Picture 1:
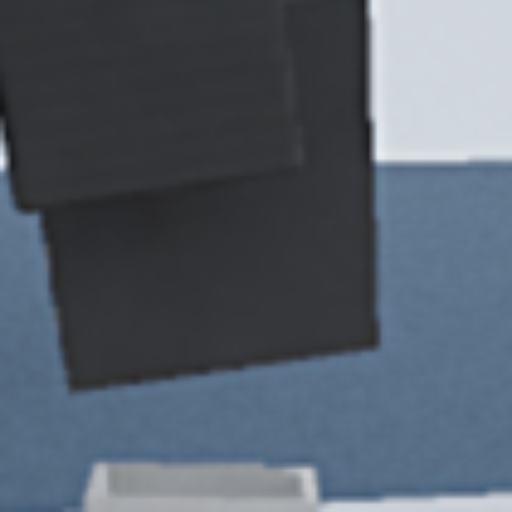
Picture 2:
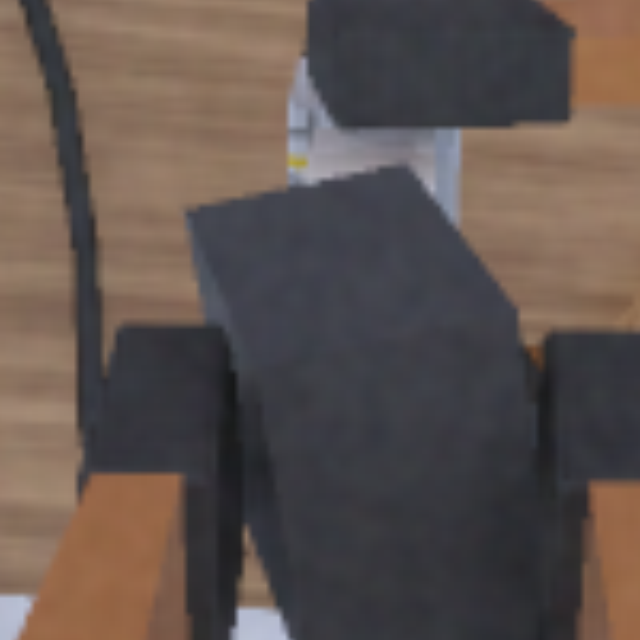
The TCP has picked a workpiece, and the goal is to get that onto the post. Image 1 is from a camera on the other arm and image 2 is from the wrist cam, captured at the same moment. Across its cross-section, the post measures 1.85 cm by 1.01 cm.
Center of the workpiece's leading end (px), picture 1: (209, 329)
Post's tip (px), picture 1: (203, 482)
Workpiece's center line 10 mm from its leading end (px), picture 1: (198, 210)
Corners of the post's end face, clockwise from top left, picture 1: (95, 463), (312, 468), (318, 502), (85, 497)
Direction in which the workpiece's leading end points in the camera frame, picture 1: [0.07, 0.79, 0.61]
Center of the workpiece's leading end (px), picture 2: (320, 340)
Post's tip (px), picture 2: (368, 296)
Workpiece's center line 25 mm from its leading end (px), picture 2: (404, 500)
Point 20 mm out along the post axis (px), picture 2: (361, 381)
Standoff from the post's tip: 1.19 cm
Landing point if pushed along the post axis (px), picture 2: (327, 292)
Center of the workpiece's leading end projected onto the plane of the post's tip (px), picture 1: (207, 471)

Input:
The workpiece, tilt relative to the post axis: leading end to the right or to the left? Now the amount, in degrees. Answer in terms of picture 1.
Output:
Right, 6°

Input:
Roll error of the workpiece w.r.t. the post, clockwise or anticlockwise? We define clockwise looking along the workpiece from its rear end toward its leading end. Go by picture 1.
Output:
Anticlockwise

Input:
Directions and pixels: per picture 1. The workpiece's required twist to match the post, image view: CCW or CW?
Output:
CW

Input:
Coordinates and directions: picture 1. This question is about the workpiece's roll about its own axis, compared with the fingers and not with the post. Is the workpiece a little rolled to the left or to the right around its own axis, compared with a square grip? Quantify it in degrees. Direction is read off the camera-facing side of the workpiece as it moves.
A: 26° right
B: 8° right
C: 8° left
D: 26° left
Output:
B

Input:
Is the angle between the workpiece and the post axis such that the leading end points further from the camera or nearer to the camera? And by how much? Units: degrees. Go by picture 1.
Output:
Further, 15°

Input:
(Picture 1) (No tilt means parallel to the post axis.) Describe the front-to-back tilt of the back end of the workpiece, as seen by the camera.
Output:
Leaning toward the camera

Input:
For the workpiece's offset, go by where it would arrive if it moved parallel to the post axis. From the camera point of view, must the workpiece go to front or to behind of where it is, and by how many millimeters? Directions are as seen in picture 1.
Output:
To front, 3.2 mm

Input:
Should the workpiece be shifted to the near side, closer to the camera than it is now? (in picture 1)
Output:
Yes

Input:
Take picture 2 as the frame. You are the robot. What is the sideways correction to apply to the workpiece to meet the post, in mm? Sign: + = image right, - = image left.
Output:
+3.2 mm

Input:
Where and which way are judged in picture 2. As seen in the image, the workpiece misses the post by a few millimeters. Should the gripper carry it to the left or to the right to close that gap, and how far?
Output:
To the right, 3.2 mm
